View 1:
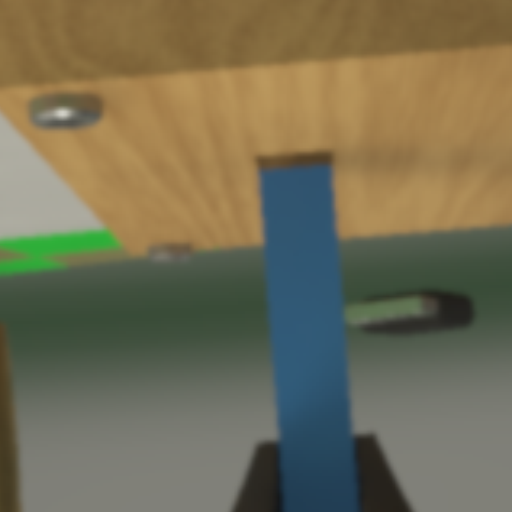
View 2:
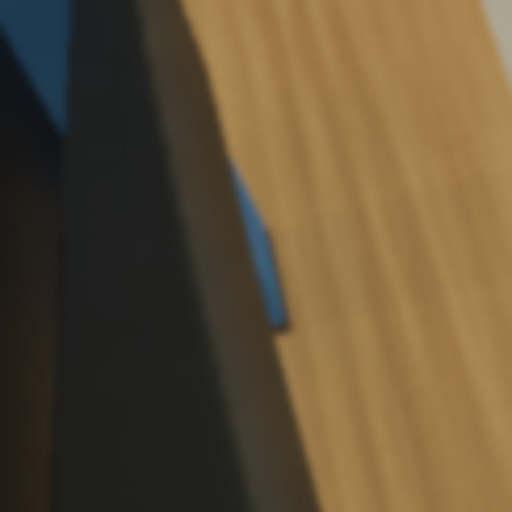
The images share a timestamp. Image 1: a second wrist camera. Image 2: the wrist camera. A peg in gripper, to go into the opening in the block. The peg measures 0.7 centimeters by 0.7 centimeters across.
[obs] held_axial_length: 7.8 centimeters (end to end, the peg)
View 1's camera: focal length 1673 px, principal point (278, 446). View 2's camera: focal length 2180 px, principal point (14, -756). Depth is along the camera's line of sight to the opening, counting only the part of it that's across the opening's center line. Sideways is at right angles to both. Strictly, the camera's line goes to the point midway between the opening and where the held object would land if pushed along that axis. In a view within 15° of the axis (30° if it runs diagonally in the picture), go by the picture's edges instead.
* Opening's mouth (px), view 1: (295, 160)
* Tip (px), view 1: (295, 174)
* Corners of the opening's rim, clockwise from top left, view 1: (255, 156), (333, 149), (333, 164), (258, 170)
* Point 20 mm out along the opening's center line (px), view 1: (311, 367)
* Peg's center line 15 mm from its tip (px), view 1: (307, 329)
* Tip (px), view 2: (225, 286)
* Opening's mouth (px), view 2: (229, 294)
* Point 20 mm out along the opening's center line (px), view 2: (146, 137)
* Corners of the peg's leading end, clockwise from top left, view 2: (167, 252), (263, 223), (285, 321), (185, 350)
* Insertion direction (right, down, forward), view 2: [0.32, 0.76, 0.56]
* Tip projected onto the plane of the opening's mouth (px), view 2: (230, 295)
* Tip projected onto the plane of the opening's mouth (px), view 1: (294, 160)

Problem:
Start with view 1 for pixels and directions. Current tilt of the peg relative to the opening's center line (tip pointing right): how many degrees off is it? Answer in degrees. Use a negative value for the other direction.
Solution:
0.0

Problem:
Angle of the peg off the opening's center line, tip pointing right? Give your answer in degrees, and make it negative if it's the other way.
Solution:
0.0

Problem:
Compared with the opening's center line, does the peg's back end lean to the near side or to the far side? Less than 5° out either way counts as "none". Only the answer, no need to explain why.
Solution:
none
